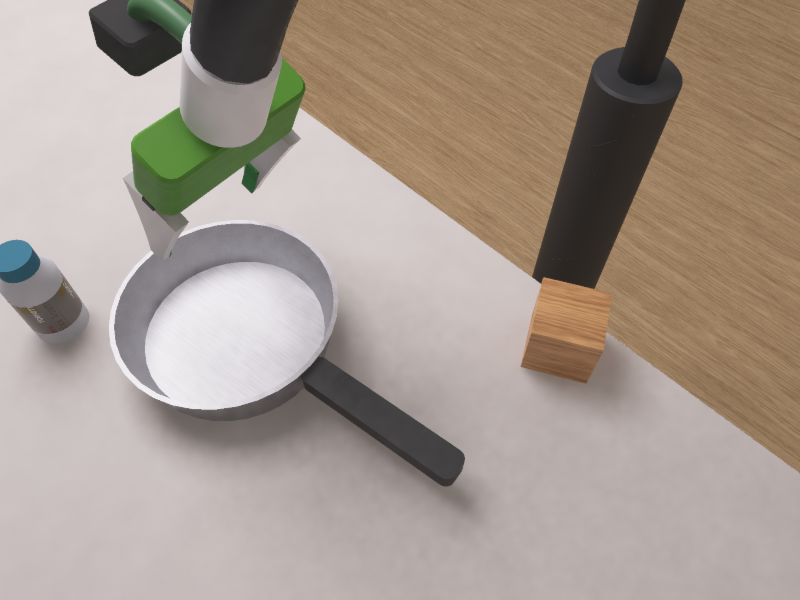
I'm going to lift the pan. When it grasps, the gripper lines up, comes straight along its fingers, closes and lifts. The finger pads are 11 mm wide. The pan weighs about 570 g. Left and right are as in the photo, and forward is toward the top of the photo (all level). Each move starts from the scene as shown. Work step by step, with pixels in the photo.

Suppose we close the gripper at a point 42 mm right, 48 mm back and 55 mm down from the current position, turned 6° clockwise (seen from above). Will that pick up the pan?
Open fingertips: (227, 344) and (308, 285)
Their height above the table: 15 mm
Way in: a finger hits the pan at (328, 273).
Answer: No.

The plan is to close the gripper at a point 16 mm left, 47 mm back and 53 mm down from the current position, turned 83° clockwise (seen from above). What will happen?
Open fingertips: (156, 288) and (231, 334)
Their height above the table: 17 mm
Way in: a finger hits the pan at (127, 283).
Answer: A finger hits the pan on the way in.
